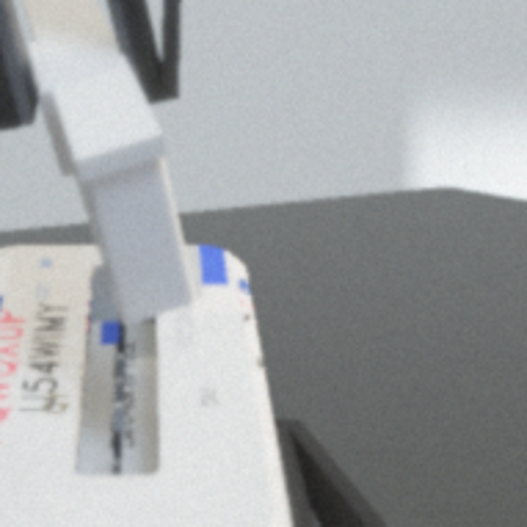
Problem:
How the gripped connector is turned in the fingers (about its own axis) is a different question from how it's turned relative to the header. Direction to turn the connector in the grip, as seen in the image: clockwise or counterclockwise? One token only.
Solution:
clockwise

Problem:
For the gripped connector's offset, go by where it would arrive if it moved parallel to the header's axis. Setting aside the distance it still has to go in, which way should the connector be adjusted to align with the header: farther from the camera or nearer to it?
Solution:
Nearer

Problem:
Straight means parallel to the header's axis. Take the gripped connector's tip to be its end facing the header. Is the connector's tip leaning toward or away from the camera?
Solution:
It's leaning away from the camera.

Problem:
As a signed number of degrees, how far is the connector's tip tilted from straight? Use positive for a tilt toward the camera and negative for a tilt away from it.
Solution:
-10°

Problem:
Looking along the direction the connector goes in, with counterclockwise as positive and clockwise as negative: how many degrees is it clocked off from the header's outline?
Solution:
12°

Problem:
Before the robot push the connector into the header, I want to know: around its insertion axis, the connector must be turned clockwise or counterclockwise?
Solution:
Clockwise

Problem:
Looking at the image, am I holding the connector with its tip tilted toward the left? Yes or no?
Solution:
No

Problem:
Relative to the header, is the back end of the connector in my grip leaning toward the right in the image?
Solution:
No
